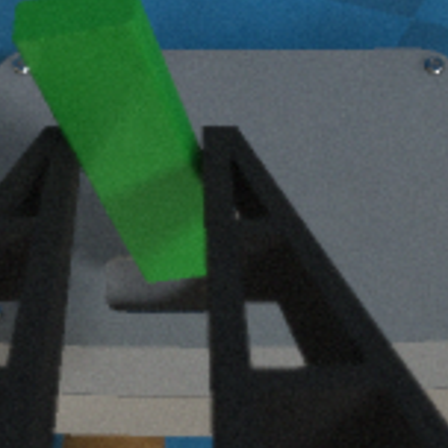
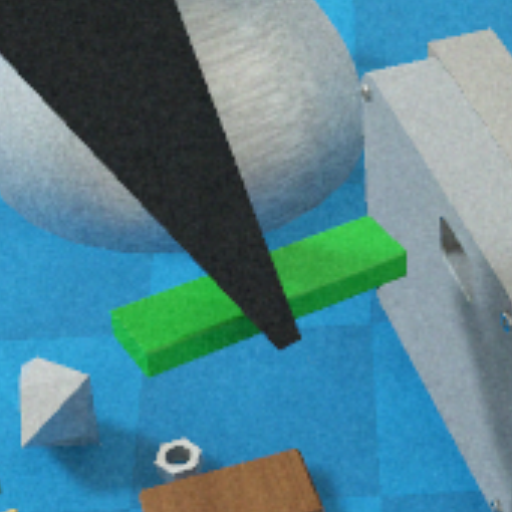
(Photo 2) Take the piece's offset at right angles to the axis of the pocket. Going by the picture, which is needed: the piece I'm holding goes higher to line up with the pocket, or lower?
lower

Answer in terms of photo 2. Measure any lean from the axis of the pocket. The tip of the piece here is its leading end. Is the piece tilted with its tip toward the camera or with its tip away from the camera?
It's tilted 13.9° with its tip away from the camera.

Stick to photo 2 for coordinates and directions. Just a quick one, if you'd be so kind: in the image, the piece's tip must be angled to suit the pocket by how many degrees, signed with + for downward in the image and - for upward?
+6.1°

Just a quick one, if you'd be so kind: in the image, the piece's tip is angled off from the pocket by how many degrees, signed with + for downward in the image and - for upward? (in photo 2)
-6.1°

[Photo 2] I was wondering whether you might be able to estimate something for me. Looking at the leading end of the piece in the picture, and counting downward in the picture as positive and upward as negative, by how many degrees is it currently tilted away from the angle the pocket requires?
-6.1°
